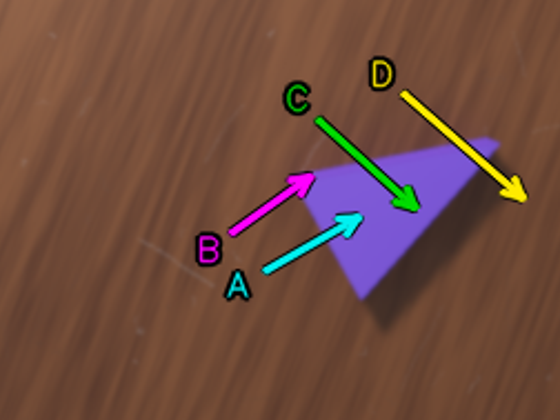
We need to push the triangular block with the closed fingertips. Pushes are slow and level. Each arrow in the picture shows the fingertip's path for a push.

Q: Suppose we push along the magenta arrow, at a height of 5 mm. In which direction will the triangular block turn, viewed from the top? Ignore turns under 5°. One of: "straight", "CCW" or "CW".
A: CW
